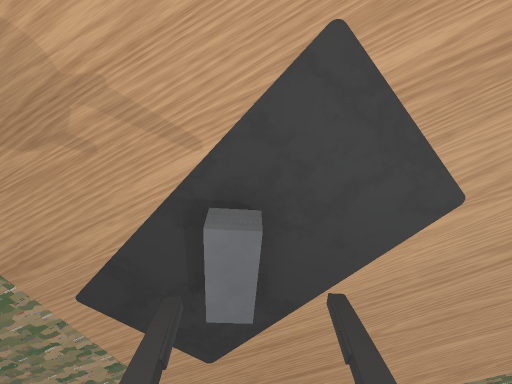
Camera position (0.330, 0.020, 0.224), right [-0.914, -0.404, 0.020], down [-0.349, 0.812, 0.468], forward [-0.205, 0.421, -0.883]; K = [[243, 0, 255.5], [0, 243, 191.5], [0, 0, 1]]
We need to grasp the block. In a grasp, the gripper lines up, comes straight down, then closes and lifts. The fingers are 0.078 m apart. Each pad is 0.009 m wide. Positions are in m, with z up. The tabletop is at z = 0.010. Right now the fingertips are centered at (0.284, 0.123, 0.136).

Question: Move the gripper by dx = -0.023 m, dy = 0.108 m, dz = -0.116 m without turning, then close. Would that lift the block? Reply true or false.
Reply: true
